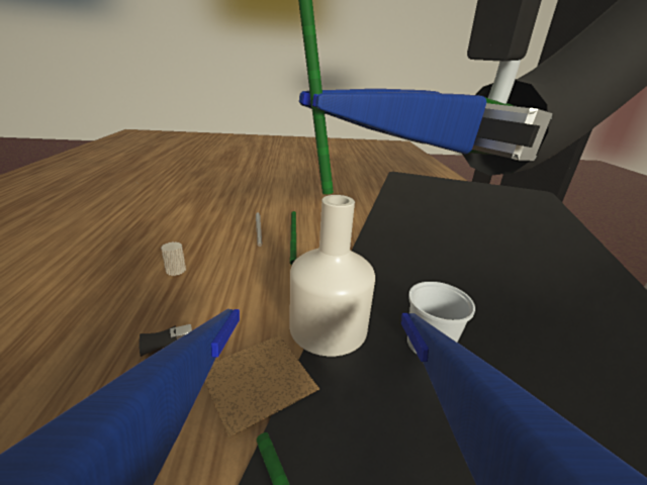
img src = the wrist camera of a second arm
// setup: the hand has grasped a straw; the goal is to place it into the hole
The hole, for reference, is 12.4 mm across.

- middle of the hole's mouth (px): (338, 200)
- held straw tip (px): (327, 192)
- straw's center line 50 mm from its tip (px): (316, 92)
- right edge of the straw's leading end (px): (333, 192)
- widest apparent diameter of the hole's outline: 22 px
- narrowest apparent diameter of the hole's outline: 8 px
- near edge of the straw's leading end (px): (327, 194)
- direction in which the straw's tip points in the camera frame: [0.12, 0.90, 0.41]
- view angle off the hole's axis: 69.5°
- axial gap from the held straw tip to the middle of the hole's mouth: 5.9 mm
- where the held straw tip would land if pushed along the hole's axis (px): (327, 203)
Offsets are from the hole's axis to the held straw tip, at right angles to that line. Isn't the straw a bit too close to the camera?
Yes
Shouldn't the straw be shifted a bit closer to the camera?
No
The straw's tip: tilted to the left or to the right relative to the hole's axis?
right
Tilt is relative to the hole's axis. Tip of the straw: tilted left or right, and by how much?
Right by 10.0°
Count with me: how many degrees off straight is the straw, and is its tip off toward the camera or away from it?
2.8 degrees, toward the camera.
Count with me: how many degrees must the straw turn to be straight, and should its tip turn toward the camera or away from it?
2.8 degrees, away from the camera.
